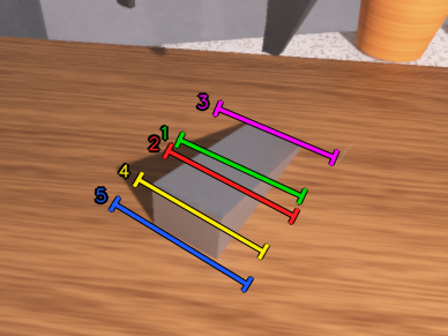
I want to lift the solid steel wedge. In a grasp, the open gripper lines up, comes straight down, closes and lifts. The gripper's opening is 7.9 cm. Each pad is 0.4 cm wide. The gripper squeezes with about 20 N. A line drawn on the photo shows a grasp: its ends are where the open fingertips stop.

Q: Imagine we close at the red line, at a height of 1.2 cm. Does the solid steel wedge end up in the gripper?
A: Yes.
